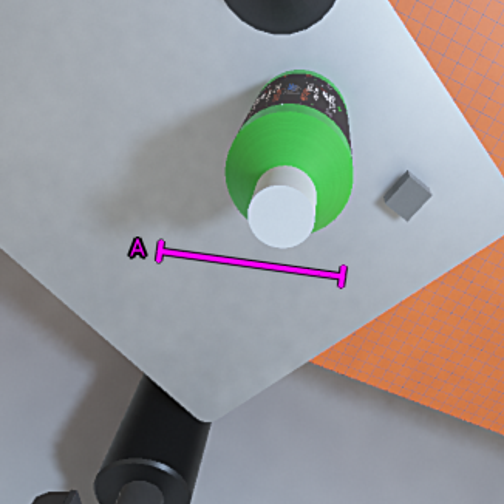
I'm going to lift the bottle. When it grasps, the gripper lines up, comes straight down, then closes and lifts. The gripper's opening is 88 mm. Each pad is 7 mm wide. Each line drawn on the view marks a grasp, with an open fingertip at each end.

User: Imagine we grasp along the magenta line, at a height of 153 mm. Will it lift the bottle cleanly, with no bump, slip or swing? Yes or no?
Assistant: No
